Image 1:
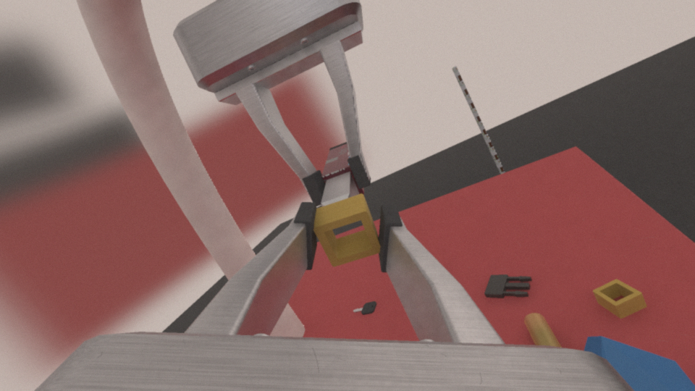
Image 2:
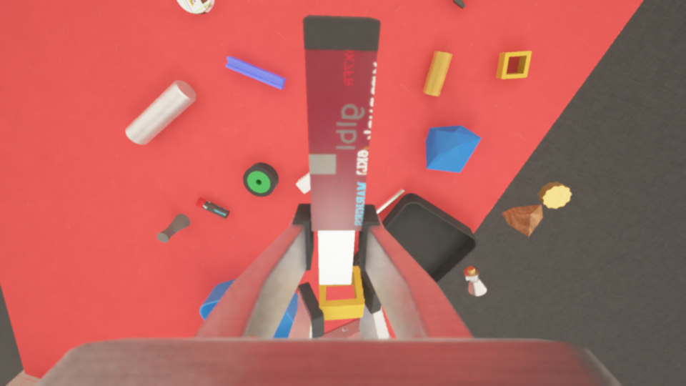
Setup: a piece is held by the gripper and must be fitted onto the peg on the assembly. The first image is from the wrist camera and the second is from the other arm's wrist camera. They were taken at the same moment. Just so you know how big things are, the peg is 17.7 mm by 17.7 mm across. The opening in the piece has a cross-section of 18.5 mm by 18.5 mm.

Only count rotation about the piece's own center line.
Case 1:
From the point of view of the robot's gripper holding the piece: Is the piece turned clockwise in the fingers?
No
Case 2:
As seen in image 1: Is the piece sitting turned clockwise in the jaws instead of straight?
No
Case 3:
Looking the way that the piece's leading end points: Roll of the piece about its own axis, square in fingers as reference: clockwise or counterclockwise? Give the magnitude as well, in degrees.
Counterclockwise, 21°
